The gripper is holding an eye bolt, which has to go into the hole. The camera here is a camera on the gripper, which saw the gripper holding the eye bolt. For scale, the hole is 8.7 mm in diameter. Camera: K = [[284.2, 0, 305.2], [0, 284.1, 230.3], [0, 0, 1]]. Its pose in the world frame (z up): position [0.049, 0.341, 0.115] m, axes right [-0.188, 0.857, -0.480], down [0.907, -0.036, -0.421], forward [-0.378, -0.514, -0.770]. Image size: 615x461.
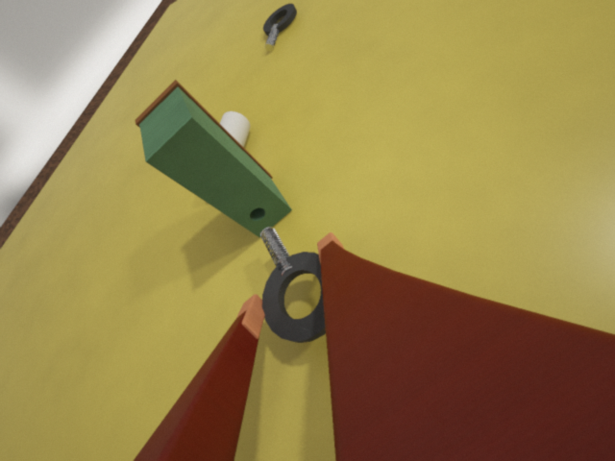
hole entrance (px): [257, 214]
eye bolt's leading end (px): [267, 232]
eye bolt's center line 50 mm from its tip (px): [314, 319]
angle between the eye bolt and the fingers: 42°
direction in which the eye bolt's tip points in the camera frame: [-0.44, -0.65, 0.62]
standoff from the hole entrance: 16.4 mm
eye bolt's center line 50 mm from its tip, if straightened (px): [314, 319]

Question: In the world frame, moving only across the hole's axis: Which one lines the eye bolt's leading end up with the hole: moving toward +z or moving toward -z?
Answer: -z

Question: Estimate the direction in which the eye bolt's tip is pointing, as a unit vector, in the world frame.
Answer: [-0.74, -0.67, 0.00]

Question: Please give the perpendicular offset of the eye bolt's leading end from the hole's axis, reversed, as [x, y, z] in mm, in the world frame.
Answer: [0.4, -0.5, -1.7]

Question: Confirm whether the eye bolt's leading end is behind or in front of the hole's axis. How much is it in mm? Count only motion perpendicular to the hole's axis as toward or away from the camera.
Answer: in front, 1.8 mm

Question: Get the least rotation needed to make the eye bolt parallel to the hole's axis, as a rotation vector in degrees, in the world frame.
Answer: [0, 0, 0]

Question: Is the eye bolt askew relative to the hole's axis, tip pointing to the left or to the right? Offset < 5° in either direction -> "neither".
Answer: neither
